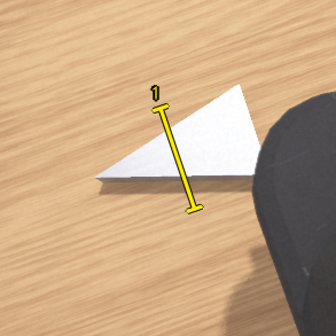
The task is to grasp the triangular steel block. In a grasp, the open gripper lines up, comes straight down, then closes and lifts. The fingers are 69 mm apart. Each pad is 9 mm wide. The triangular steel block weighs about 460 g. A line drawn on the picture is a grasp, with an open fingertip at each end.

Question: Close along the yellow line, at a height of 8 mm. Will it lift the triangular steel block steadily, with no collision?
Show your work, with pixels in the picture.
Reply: Open fingertips: (160, 108) and (194, 208)
Way in: clear.
The fingers overlap it by 11 mm from their tips.
Width at the pads: 31 mm
Once gripped, the pads press on it about 15° from head-on.
Weight: about 460 g
Center of mass: (202, 148), 17 mm horizontally from the middle of where it's gripped
The pads can hold that.
Answer: Yes.
